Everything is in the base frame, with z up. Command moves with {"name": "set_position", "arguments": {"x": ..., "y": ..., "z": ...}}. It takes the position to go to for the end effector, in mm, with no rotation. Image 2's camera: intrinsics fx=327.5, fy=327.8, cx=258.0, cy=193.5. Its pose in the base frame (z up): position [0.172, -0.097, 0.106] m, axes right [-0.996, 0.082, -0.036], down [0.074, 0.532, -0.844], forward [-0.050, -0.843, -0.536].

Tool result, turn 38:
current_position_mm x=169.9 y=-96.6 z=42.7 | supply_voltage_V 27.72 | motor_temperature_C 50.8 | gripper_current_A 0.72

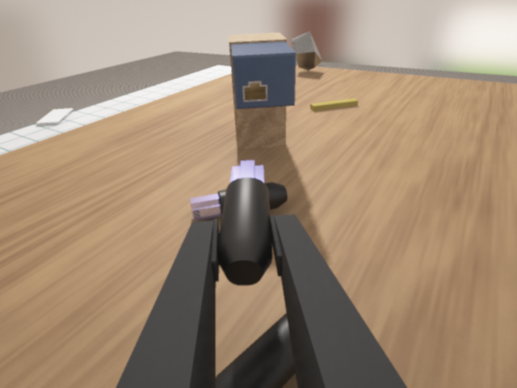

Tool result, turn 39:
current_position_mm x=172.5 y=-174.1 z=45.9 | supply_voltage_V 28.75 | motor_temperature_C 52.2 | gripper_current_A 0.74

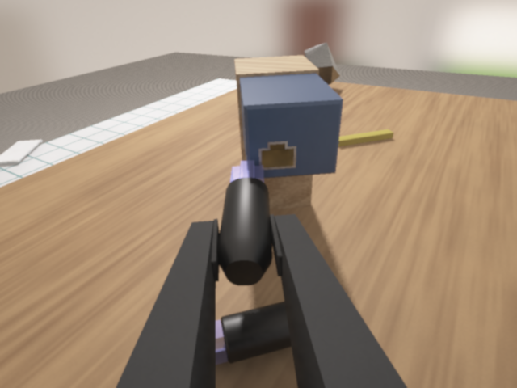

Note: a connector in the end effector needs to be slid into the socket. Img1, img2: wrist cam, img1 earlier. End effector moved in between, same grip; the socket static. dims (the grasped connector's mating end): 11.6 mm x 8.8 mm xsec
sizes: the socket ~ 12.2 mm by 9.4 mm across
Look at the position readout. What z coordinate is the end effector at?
45.9
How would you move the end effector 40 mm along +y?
{"name": "set_position", "arguments": {"x": 172.5, "y": -134.1, "z": 45.9}}
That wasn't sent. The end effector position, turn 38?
x=169.9 y=-96.6 z=42.7
